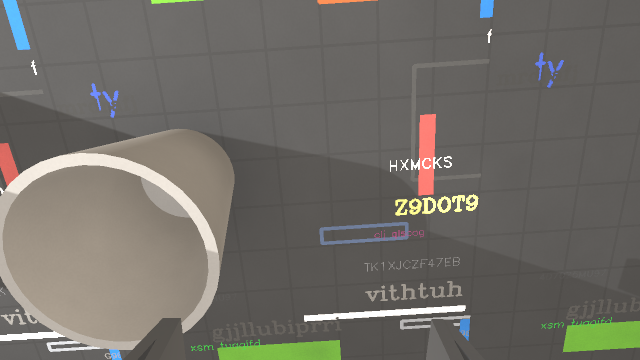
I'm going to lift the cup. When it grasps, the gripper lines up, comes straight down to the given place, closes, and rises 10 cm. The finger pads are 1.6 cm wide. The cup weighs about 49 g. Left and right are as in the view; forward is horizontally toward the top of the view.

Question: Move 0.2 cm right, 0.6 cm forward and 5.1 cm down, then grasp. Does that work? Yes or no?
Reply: No

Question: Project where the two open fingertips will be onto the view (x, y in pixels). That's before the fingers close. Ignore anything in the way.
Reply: [231, 228] and [397, 230]

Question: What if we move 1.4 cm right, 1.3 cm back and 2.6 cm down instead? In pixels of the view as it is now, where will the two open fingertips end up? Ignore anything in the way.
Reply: [257, 318] and [445, 319]

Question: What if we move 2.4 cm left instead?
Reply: [83, 345] and [329, 346]

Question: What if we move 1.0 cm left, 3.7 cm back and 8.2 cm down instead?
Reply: [225, 281] and [353, 282]
